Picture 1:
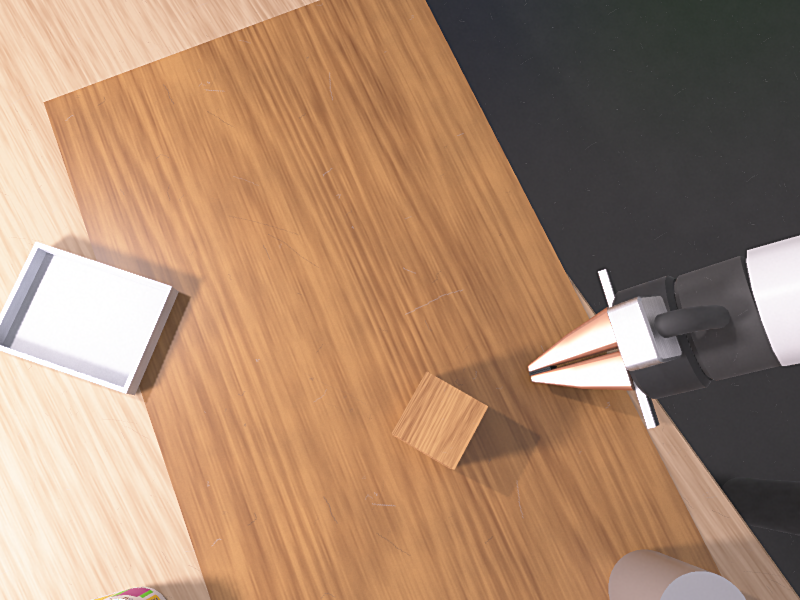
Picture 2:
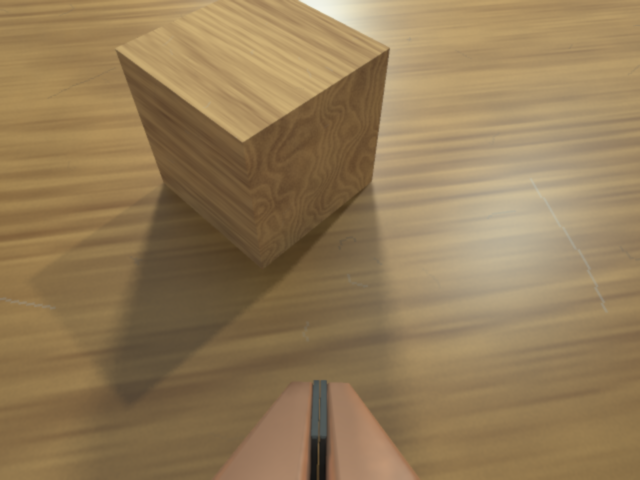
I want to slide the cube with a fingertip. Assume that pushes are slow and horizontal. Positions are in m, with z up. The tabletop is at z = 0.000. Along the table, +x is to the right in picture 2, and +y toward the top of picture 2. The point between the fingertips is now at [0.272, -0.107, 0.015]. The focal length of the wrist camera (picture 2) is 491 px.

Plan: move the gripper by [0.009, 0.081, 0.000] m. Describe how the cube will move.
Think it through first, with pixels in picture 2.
The push goes from [319, 407] to [349, 141].
In picture 2, it goes mostly up.
The center of mass is at [261, 124]. Projected to the push's height, it's at [264, 148].
The push's line passes right of the center of mass.
Pushing up, right of the center of mass, turns it counterclockwise.
Answer: It slides, and turns counterclockwise by about 15° (seen from above).

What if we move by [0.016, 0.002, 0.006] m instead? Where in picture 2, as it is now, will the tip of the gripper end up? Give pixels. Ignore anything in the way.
[398, 389]
